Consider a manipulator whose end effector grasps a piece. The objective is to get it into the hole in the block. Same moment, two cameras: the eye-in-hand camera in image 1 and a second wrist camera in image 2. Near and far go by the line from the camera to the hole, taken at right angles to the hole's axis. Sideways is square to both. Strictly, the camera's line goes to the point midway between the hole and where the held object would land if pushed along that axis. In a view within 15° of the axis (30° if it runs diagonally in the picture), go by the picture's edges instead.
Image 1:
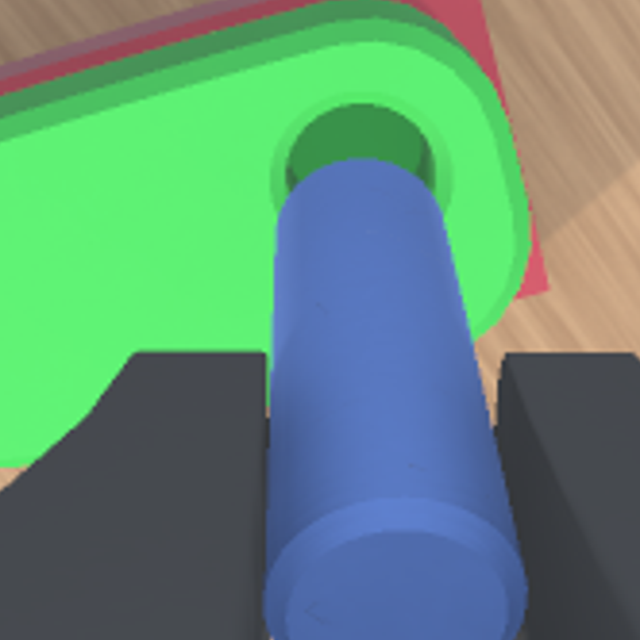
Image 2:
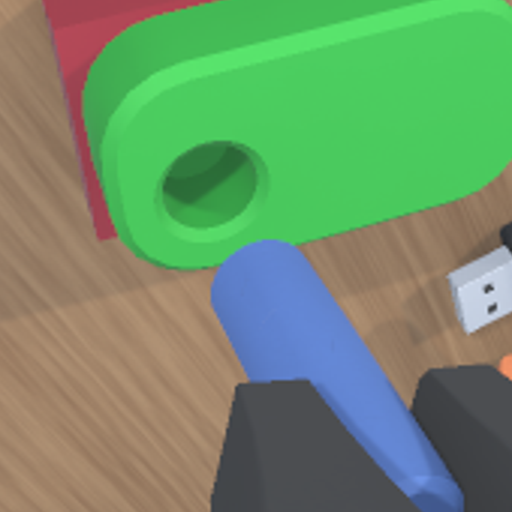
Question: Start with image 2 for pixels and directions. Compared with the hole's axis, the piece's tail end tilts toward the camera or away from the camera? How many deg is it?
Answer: toward, 6°

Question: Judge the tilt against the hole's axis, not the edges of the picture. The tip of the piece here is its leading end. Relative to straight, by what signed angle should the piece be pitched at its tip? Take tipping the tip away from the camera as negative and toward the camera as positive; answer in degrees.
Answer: +6°

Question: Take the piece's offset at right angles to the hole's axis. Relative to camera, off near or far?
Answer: Far

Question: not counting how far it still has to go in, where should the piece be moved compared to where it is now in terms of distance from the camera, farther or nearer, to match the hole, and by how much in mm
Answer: nearer, 1.2 mm
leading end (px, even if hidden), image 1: x=360, y=231
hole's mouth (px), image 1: x=361, y=180
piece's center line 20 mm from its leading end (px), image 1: x=373, y=370
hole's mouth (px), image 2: x=212, y=193
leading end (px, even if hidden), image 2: x=258, y=281
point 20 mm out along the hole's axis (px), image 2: x=258, y=290
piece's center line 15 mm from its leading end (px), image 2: x=302, y=355
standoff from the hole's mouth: 17.3 mm
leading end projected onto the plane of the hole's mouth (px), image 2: x=218, y=198
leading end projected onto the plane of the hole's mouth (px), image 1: x=350, y=170

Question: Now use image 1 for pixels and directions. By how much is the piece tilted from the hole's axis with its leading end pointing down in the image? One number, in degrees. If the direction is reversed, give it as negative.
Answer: -7

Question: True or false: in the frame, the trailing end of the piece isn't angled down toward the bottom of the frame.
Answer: False
